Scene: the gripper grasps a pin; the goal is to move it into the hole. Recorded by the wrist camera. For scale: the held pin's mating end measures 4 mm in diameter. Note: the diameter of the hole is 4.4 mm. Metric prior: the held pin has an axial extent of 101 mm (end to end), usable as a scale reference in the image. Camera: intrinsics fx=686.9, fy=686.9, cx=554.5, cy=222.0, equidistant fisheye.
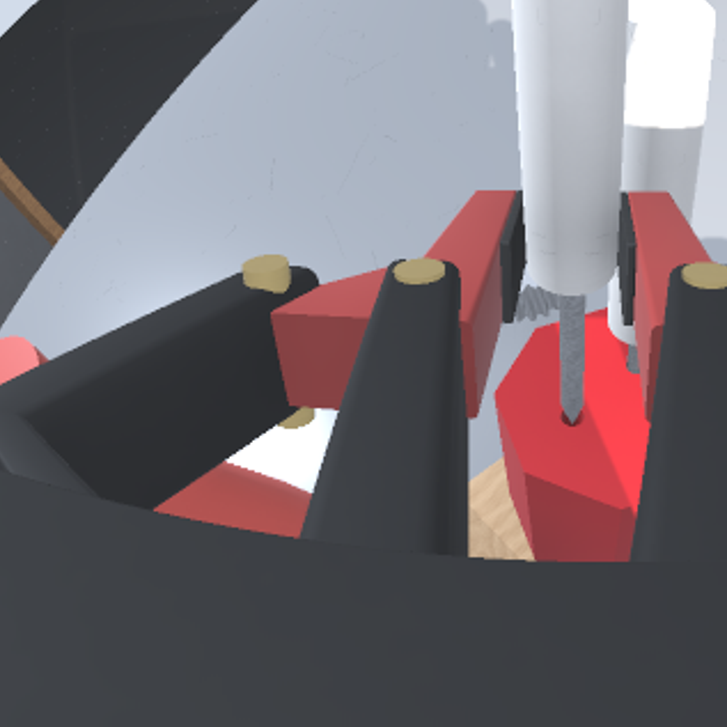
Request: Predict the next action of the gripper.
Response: Shift the pin 1.2 mm to the far side. Then push it straight in.
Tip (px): (572, 421)
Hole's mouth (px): (572, 416)
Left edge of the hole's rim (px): (560, 416)
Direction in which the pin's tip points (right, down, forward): [0.02, 0.76, 0.64]
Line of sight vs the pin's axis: 33 deg
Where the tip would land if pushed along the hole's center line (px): (572, 421)
